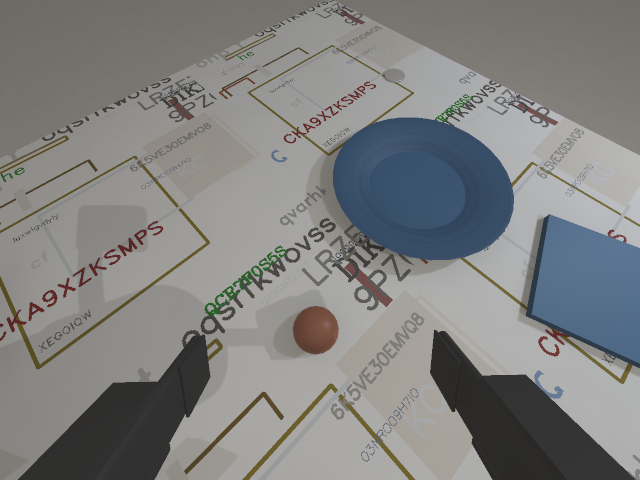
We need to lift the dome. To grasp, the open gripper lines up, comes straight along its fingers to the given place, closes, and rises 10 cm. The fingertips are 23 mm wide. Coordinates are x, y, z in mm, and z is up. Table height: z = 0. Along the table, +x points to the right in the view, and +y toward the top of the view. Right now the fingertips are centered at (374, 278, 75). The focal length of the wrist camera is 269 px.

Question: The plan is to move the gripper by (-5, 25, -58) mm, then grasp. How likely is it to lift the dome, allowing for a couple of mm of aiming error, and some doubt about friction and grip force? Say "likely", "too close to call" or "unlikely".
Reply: unlikely

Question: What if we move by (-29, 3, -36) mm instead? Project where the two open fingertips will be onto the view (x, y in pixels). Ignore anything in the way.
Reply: (181, 354) and (358, 351)

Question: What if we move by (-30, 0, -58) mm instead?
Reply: (195, 361) and (353, 358)

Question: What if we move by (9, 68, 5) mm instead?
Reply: (243, 222) and (428, 219)

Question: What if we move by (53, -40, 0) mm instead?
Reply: (324, 467) and (585, 462)

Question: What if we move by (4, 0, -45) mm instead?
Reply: (241, 360) and (410, 357)

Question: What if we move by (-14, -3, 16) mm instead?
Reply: (156, 360) and (412, 355)
